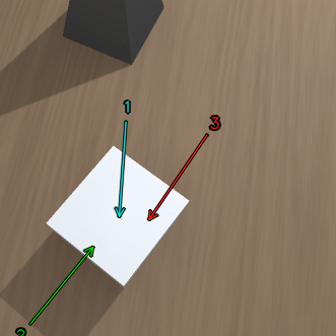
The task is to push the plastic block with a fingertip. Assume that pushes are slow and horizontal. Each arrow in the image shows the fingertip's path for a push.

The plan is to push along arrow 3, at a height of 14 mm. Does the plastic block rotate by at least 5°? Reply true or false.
true
